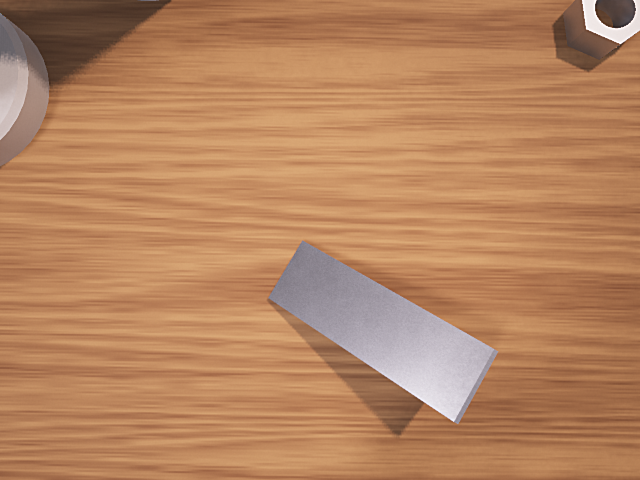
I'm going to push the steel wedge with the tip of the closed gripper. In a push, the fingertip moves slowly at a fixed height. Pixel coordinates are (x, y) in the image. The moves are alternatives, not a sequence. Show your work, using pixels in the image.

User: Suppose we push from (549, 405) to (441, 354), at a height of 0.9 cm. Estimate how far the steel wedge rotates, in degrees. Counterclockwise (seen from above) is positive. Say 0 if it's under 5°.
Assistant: Center of mass: (394, 334)
Looking along the push, its line passes 0.1 cm right of the center of mass.
That leaves almost no lever to turn it.
Answer: 0

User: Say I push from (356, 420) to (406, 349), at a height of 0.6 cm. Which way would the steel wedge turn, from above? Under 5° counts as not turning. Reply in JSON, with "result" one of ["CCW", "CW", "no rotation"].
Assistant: Center of mass: (394, 334)
Looking along the push, its line passes 1.1 cm right of the center of mass.
Pushing on the right turns it counterclockwise.
Answer: {"result": "CCW"}

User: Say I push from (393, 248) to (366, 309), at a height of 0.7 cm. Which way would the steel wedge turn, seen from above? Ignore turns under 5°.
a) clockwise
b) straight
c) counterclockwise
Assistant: Center of mass: (394, 334)
Looking along the push, its line passes 1.6 cm right of the center of mass.
Pushing on the right turns it counterclockwise.
Answer: c

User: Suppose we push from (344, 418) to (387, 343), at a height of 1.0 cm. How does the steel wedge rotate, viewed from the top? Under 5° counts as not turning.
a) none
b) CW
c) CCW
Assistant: Center of mass: (394, 334)
The line of the push goes through the center of mass.
That leaves almost no lever to turn it.
Answer: a
